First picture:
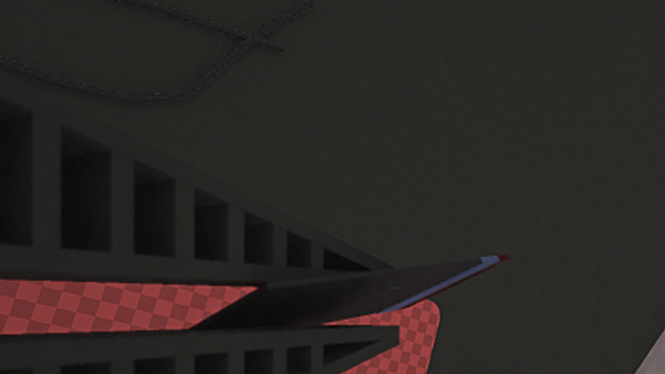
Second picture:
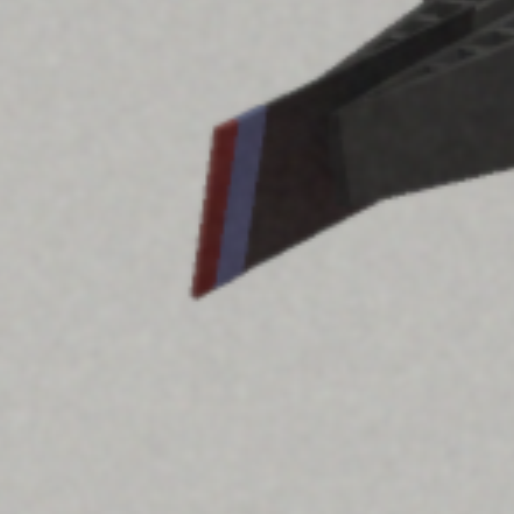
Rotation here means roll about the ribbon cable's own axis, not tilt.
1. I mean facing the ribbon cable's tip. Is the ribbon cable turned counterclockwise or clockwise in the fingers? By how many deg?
clockwise, 20°
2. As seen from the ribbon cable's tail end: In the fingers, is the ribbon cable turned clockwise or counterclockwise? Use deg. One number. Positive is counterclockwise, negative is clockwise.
+20
